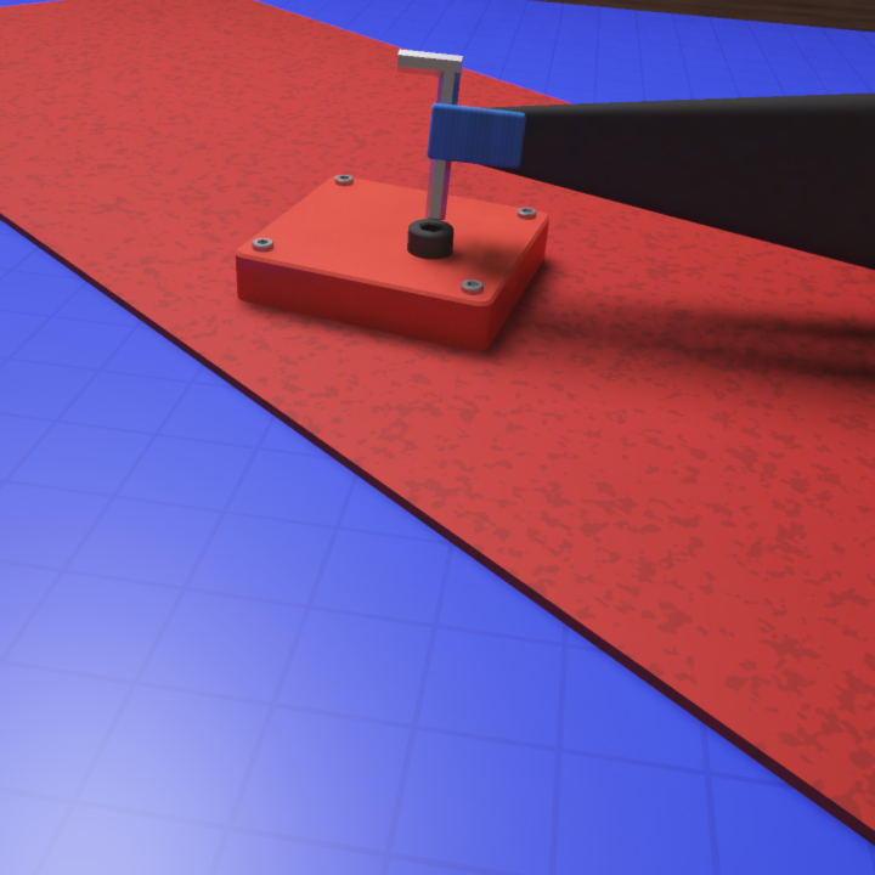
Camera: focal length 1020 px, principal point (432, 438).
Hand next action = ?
Swing the gripped item's back end 2° left and 16° closer to the camera, pivoting on its tip. Roll it 12° clockwise, as seen from its back end. Shift the gripped item 0.7 mm left and 0.8 mm closer to the camera. Then guide it straight in.
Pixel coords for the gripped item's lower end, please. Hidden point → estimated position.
(434, 219)
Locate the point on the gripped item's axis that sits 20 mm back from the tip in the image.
(444, 129)
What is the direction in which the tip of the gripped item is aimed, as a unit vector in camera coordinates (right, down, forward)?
[-0.10, 0.95, 0.31]
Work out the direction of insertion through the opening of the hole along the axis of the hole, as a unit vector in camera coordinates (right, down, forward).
[-0.06, 0.83, 0.56]
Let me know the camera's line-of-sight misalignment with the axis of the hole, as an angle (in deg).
68
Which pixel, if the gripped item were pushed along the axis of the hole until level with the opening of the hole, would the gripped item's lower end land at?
(434, 225)
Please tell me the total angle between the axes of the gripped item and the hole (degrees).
16
